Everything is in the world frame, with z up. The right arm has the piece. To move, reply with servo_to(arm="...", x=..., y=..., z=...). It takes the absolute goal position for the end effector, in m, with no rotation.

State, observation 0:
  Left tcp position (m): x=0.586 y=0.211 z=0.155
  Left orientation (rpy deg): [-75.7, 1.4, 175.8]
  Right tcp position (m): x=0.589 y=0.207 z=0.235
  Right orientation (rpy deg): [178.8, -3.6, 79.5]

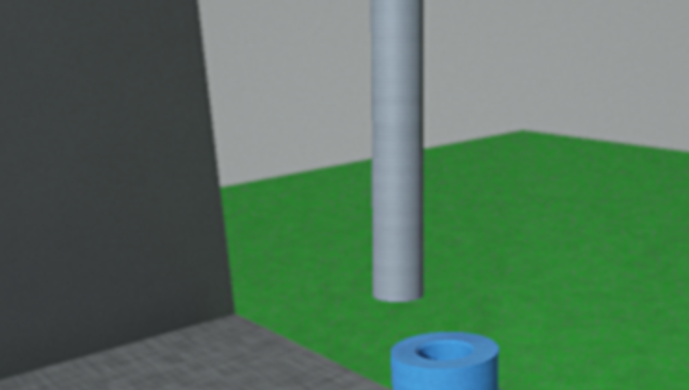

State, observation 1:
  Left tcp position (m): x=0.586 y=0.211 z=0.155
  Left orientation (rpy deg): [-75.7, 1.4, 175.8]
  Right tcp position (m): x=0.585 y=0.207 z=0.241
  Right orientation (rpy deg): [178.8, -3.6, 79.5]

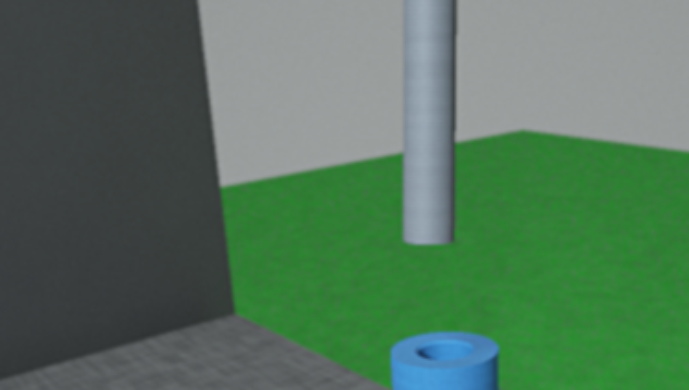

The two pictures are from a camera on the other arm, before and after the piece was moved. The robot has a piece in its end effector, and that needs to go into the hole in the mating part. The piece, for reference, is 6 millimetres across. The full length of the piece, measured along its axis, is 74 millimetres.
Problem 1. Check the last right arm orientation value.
[178.8, -3.6, 79.5]
